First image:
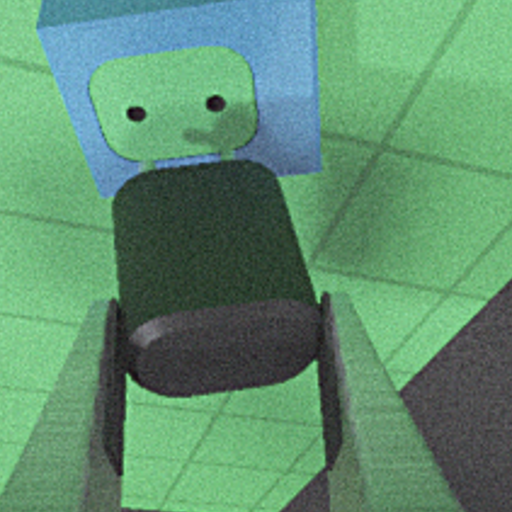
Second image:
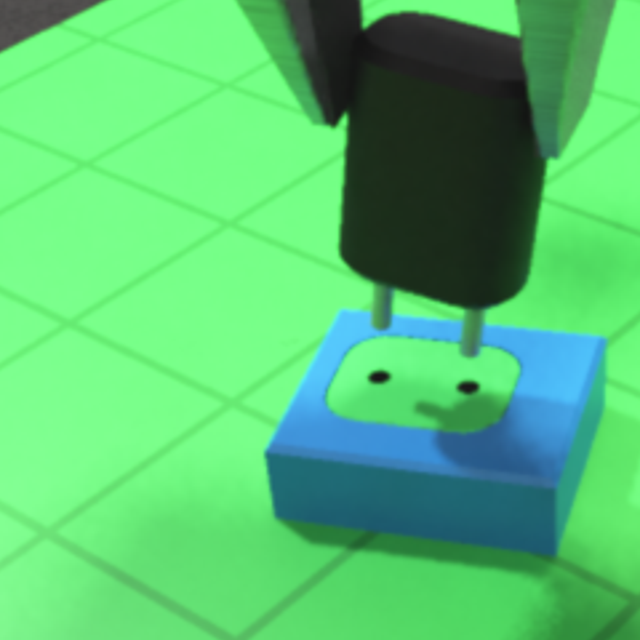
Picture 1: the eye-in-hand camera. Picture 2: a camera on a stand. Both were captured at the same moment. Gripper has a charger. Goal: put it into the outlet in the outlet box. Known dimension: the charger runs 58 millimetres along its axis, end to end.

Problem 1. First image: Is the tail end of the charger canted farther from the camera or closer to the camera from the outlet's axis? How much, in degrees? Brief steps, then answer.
If it were straight, the charger would be seen about 42° from end-on
It's seen about 37° from end-on
Its tail end leans 42 - 37 = 5° closer to the camera, so its tip points farther from the camera
=> 5° closer
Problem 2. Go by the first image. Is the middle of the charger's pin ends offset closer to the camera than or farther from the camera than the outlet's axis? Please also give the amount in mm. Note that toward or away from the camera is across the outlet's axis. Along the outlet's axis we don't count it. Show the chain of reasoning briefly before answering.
The first image: tip at [188, 161], outlet at [175, 108]
The second image: tip at [424, 340], outlet at [423, 381]
Let g be the gap along the axis, d the offset away from the first image's camera, and s the offset to the right in the first image
s ≈ 3.1 mm
In the first image it looks 11.4 mm out along the axis: 0.62 g + 0.78 d - 0.01 s = 11.4
In the second image it looks 8.0 mm out along the axis: 0.82 g - 0.5 d - 0.28 s = 8.0
Solving: g = 13.3 mm, d = 4.1 mm
=> 4.1 mm farther
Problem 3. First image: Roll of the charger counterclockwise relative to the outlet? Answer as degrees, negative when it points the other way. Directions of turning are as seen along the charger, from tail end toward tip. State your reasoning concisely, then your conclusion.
Across its tip, its midline runs from [138, 167] to [237, 155]
Matched to the outlet, that would run from [139, 171] to [237, 150]
So it's rolled about 7° clockwise
=> -7
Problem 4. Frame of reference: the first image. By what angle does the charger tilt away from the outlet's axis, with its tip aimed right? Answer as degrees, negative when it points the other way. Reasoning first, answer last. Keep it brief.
Tip at [188, 161]
50 mm back along its center line: [220, 324]
If it were straight, that would be at [186, 342]
The difference has a component of 32.8 px right
At about 5.29 px/mm, that's 32.8 / 5.29 = 6.2 mm
Its tail end leans asin(6.2 / 50) = 7° that way, so its tip points left
=> -7
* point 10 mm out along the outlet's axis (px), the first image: [175, 137]
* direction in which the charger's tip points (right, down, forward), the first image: [-0.15, -0.76, 0.63]
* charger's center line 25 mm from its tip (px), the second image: [438, 223]
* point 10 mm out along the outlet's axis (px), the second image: [420, 340]
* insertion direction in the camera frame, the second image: [0.06, 0.68, 0.73]
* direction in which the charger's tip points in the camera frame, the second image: [-0.10, 0.71, 0.70]
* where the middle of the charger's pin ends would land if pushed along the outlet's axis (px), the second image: [428, 396]
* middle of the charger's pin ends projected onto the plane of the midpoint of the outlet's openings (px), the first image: [188, 122]
